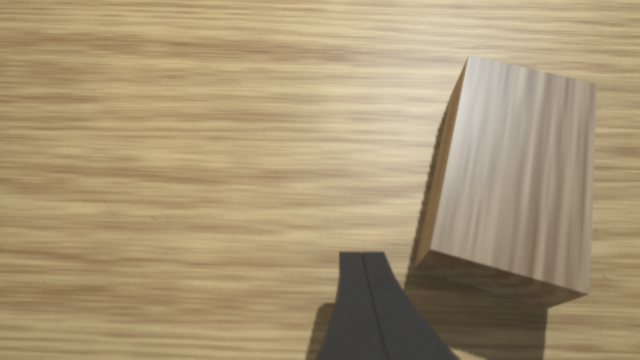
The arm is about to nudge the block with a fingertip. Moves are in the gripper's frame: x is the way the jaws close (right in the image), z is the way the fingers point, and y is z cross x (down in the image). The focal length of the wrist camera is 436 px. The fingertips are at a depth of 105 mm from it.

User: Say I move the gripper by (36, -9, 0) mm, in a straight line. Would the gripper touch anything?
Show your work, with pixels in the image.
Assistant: Path of the gripper's tip: (360, 277) to (513, 243)
Height above the table: 7 mm to 13 mm
After 10 mm, a finger hits the block at (432, 249).
Answer: Yes

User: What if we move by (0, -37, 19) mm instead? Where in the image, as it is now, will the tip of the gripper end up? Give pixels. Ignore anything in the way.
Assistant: (358, 112)

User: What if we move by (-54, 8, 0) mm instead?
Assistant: (141, 307)
